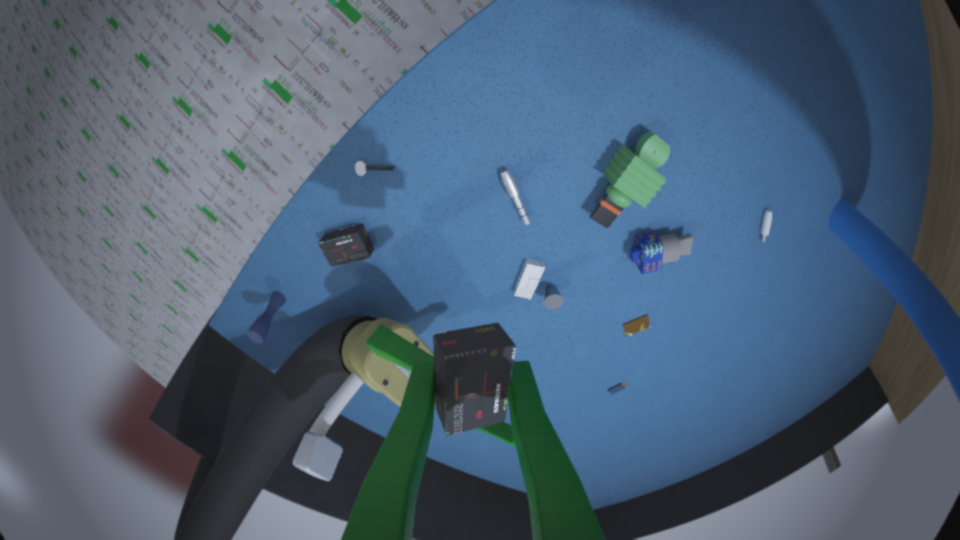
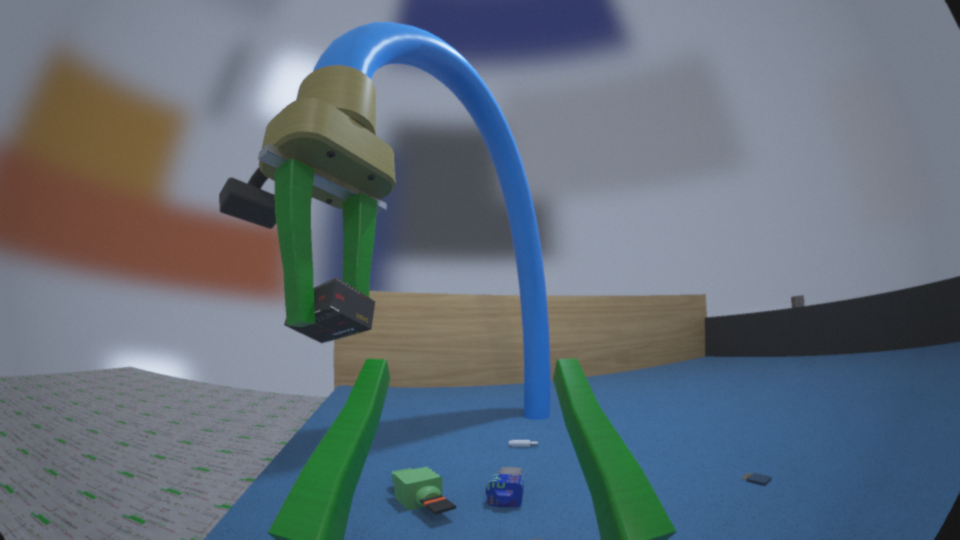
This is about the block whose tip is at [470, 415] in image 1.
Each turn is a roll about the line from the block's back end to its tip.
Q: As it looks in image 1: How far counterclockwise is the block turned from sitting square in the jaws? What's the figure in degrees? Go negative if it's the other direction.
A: 20
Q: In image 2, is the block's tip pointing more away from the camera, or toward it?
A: toward
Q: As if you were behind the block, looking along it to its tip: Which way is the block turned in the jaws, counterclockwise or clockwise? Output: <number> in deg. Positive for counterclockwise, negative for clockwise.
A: 20
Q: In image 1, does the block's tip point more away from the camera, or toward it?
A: away
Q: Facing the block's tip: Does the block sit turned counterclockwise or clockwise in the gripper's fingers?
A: clockwise
